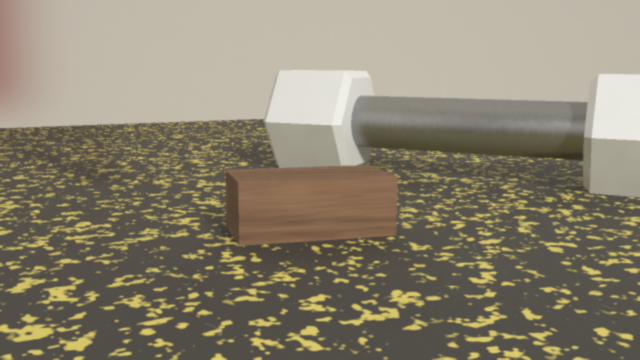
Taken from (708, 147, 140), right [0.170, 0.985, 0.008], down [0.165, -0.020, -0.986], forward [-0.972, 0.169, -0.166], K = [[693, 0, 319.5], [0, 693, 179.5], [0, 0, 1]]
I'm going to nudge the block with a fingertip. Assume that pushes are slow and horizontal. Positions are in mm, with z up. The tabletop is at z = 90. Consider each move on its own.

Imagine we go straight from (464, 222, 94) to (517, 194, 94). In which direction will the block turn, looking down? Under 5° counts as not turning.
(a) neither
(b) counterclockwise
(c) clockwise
c

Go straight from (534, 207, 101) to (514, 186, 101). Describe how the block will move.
It slides, and turns counterclockwise by about 10° (seen from above).

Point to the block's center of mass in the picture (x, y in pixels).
(309, 202)

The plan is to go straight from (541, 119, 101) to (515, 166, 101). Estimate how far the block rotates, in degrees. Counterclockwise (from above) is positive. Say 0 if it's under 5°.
0

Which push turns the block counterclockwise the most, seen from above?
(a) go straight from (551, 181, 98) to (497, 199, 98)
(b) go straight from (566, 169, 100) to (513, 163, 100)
(a)

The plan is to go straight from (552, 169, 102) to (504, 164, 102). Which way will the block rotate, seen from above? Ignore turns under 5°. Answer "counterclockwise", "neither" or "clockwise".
clockwise

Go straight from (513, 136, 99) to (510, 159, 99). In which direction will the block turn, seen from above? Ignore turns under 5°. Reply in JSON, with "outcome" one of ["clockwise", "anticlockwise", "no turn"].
{"outcome": "no turn"}

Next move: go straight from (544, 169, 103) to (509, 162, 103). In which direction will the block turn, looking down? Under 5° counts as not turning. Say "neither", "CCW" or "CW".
CW
